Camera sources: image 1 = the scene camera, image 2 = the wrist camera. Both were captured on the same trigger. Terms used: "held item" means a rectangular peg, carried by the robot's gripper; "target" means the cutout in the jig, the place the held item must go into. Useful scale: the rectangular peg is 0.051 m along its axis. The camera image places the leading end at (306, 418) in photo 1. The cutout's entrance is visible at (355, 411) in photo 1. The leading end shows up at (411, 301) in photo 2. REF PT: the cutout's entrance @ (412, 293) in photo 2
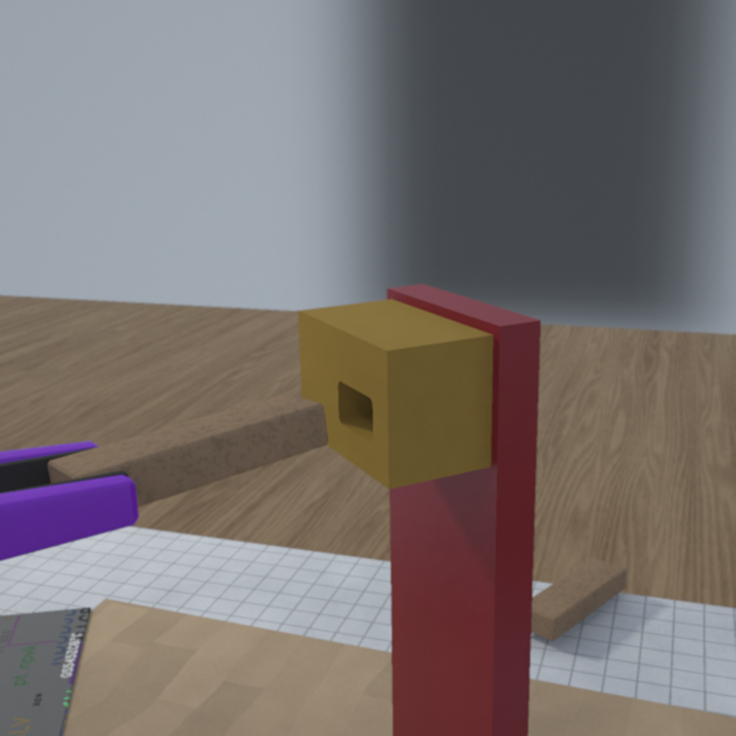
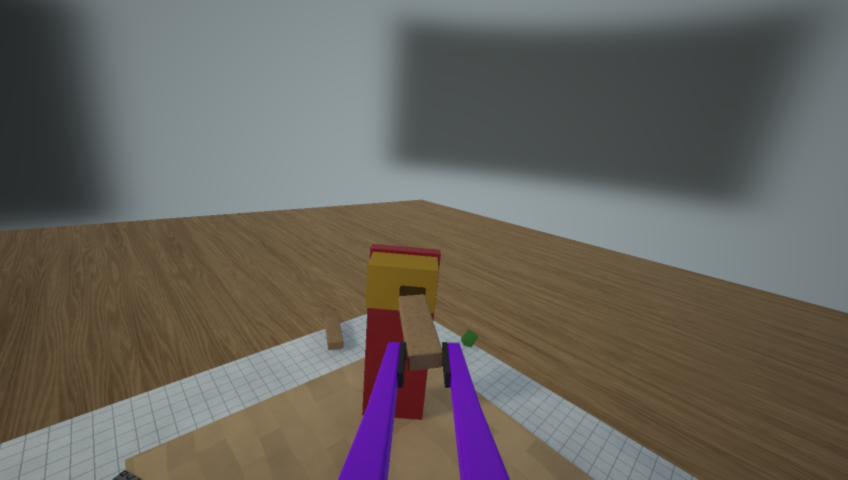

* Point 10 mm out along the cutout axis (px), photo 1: (311, 418)
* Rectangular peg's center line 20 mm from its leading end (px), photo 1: (220, 444)
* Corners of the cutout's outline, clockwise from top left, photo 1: (337, 379), (372, 399), (373, 444), (338, 422)
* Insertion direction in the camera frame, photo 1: [0.89, -0.14, 0.44]
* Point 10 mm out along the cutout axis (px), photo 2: (412, 301)
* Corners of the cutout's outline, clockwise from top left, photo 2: (399, 285), (426, 287), (425, 301), (398, 299)
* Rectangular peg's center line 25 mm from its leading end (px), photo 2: (417, 326)
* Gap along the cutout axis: 11.2 mm
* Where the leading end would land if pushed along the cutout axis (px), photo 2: (412, 293)
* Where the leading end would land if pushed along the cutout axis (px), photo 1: (355, 409)

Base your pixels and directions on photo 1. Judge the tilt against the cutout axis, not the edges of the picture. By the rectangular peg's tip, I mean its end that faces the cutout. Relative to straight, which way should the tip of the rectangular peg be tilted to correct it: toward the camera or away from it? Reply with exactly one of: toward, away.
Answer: toward

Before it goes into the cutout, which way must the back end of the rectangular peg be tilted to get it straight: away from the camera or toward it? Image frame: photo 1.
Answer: The back end must be tilted 8° away from the camera.

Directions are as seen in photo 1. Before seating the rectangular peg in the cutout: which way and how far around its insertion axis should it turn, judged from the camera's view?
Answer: clockwise 5°

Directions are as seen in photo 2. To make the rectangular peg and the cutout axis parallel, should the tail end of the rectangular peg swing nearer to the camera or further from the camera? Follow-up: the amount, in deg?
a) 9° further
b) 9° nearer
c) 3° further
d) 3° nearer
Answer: d

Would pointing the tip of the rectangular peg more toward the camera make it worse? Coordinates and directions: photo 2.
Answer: Yes

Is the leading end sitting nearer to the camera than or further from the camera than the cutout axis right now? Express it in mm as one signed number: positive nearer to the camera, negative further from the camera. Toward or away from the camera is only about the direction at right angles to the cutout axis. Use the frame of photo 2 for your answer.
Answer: 0.3

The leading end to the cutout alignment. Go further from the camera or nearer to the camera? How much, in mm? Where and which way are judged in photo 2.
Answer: 0.3 mm further
